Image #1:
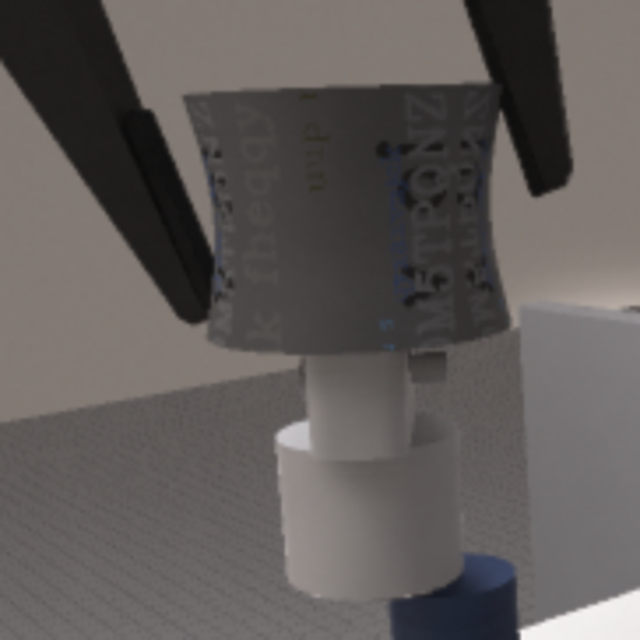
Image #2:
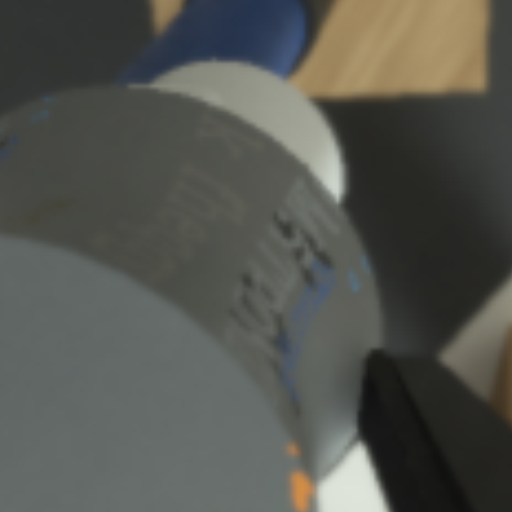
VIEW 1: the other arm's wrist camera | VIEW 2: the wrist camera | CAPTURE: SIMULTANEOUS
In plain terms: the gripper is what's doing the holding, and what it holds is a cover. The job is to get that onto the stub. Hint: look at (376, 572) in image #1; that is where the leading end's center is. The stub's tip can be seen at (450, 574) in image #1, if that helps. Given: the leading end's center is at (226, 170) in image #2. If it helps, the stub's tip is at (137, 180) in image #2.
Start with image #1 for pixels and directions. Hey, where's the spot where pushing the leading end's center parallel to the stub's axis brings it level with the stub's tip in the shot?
(377, 582)
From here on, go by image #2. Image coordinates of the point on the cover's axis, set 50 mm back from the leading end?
(55, 449)
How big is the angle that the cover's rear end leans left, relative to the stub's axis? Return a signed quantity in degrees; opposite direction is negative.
2
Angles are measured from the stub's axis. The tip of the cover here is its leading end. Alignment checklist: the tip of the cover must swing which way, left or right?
left
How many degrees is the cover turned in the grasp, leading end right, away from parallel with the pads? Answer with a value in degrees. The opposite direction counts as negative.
18
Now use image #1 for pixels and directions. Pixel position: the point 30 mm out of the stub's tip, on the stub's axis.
(432, 342)
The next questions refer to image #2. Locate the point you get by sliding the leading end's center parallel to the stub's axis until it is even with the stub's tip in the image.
(228, 165)
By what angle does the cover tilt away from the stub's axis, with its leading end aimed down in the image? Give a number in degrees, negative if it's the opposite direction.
-1
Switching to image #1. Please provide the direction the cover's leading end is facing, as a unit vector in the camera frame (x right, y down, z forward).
[0.03, 0.95, 0.31]
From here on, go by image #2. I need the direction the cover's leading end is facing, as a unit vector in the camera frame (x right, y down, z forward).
[0.32, -0.29, 0.90]
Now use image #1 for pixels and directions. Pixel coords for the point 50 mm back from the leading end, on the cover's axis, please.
(350, 163)
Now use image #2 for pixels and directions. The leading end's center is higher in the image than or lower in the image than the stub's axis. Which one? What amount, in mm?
Higher, 2.6 mm
